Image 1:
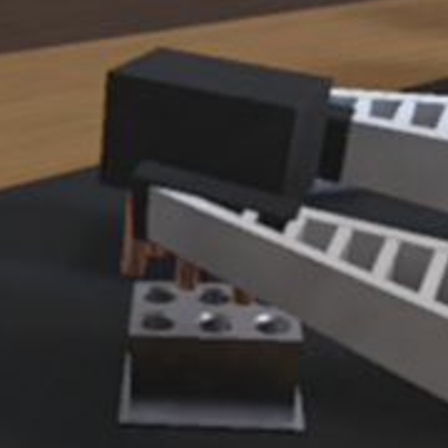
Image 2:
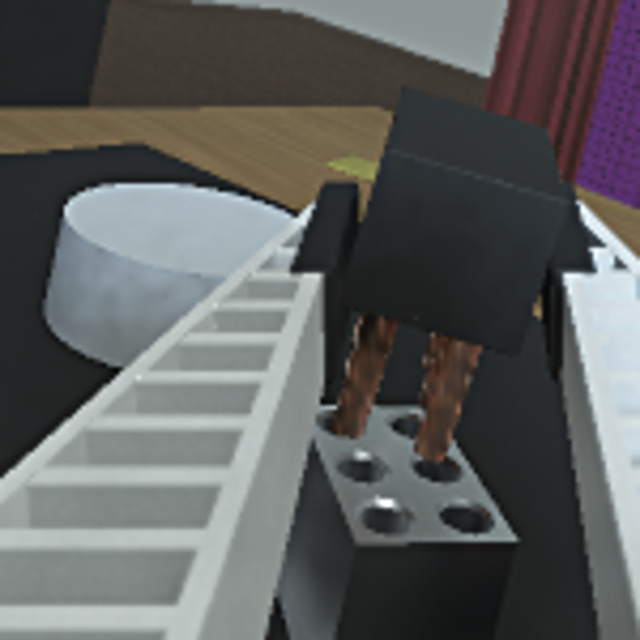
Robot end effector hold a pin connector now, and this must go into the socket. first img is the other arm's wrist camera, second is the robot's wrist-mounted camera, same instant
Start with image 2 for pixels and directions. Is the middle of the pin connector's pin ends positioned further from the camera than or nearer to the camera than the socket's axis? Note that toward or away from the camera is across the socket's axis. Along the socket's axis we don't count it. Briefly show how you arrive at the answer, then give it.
Image 2: leading end at (395, 396), socket at (399, 467)
Image 1: leading end at (196, 275), socket at (214, 309)
Let g be the gap along the axis, d the offset away from image 2's camera, and s the offset to the right in image 2
s ≈ -3.2 mm
In image 2 it looks 9.3 mm out along the axis: 0.88 g + 0.48 d + 0.01 s = 9.3
In image 1 it looks -4.1 mm across the axis (right is positive): -0.92 d + 0.39 s = -4.1
Solving: g = 8.9 mm, d = 3.1 mm
=> further

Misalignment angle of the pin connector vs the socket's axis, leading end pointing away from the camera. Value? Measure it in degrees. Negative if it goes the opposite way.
3

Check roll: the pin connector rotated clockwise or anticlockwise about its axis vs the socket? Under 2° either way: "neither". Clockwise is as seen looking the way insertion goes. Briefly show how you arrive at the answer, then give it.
Across its leading end, its midline runs from (346, 382) to (443, 409)
Matched to the socket, that would run from (347, 392) to (440, 399)
So it's rolled about 21° clockwise
=> clockwise

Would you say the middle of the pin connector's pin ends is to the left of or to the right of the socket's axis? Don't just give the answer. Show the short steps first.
Leading end at (395, 396), socket at (399, 467)
Gap along the axis ≈ 8.9 mm
Pushed straight in, it lands at (382, 451)
Its miss has a component of 21.1 px to the left
Scale that way ≈ 6.63 px/mm
Offset = 21.1 / 6.63 = 3.2 mm
=> left
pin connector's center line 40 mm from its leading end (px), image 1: (220, 86)
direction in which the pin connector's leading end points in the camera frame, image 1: [-0.07, 0.87, 0.49]
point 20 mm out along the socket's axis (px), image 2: (430, 340)
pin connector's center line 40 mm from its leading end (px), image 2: (471, 151)
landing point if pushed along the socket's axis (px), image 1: (195, 312)
